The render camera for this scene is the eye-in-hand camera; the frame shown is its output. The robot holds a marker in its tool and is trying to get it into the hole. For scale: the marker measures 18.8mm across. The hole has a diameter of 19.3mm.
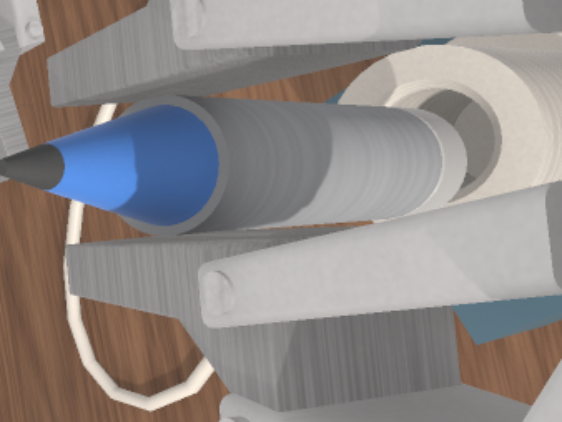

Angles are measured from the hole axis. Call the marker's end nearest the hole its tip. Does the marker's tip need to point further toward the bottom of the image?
No
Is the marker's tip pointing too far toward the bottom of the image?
Yes
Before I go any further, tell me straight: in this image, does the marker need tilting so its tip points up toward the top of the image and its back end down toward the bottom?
Yes
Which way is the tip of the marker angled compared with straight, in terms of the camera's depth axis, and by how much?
Away from the camera, 2°
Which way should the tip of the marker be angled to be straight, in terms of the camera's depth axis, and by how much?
Toward the camera, 2°
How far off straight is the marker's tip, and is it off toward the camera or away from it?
2°, away from the camera
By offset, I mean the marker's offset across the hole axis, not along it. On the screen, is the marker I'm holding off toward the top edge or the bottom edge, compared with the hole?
bottom
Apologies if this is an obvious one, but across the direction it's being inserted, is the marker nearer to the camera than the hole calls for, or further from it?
nearer
